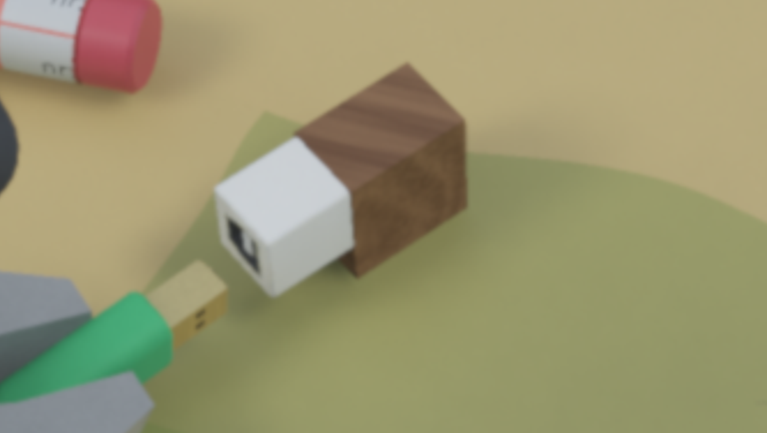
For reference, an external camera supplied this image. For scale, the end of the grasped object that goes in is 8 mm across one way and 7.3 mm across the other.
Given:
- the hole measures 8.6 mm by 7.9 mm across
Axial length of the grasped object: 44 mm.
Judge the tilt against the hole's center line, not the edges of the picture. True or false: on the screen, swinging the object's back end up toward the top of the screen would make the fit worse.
False
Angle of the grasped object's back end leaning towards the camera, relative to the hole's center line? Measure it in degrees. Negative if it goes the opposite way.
3
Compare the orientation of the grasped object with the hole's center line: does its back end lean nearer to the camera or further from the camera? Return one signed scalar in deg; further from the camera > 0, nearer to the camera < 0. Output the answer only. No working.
-3
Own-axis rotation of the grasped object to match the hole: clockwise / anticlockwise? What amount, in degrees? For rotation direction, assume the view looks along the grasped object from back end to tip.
8° anticlockwise
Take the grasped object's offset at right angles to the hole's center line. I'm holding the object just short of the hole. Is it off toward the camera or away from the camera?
It's off away from the camera.
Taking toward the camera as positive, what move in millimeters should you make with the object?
2.1 mm
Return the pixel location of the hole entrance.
(243, 243)
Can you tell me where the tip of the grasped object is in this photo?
(213, 283)
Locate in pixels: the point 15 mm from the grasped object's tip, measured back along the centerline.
(138, 336)
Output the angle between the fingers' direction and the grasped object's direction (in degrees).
21
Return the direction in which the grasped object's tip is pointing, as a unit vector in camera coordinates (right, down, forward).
[0.76, -0.50, 0.42]
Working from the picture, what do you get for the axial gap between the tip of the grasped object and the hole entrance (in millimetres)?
6.9
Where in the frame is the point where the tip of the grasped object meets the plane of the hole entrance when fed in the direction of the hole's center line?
(249, 260)
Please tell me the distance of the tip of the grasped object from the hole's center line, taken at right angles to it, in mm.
3.5
